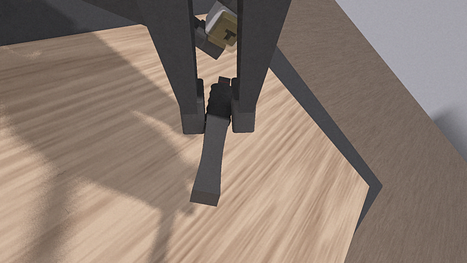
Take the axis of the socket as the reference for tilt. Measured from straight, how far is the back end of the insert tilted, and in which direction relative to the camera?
3°, toward the camera
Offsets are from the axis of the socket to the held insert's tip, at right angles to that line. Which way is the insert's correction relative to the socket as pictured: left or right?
Right
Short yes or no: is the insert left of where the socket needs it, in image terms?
Yes
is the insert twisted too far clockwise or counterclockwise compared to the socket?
counterclockwise
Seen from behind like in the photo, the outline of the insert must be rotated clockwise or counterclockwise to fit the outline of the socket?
clockwise
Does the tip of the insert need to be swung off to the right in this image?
No.
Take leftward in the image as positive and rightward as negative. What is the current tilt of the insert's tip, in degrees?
-6°
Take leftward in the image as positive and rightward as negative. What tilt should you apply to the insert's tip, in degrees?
6°
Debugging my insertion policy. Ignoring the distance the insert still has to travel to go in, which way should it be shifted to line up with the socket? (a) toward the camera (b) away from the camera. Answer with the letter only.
a
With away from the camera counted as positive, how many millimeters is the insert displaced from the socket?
8 mm
